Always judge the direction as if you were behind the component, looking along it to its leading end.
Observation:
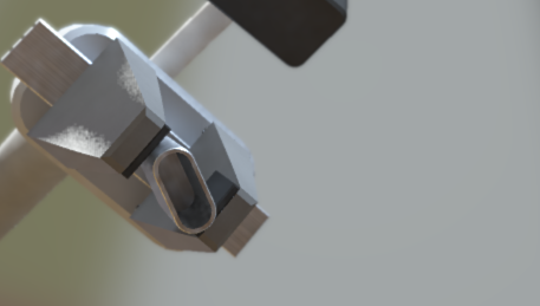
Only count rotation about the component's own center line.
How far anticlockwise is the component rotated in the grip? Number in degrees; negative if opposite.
24
